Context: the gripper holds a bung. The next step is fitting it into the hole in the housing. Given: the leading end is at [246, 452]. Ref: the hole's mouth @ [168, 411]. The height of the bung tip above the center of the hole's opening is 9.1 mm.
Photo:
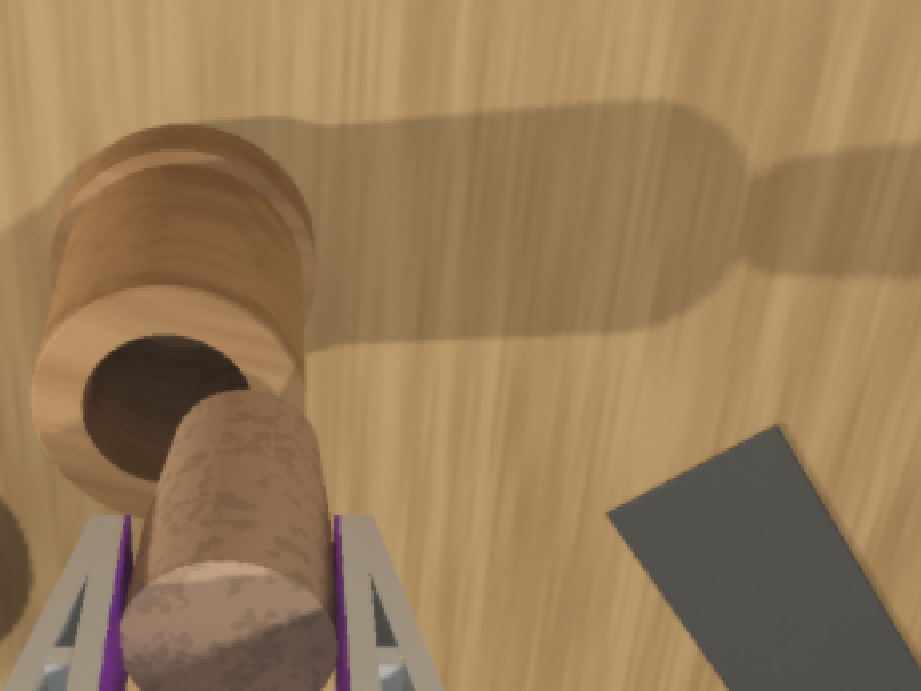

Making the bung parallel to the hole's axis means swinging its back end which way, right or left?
Right

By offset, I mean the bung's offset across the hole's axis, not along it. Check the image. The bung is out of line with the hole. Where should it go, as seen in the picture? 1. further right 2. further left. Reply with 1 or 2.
2
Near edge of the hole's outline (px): [172, 335]
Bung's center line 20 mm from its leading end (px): [236, 553]
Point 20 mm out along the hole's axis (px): [158, 503]
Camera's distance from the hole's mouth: 19.0 cm
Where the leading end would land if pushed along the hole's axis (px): [247, 412]
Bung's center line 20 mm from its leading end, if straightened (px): [243, 551]
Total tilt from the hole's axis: 2°
